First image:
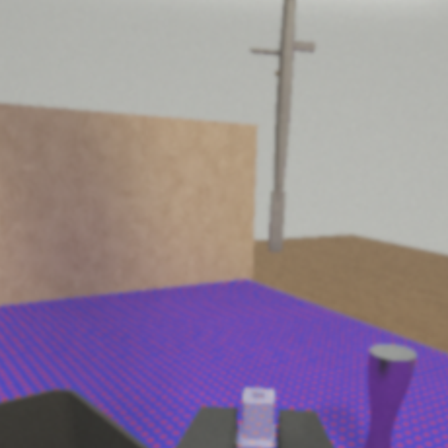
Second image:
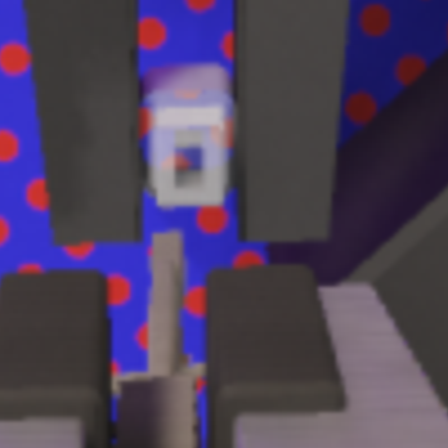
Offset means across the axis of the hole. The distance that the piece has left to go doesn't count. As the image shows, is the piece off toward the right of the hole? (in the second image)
No
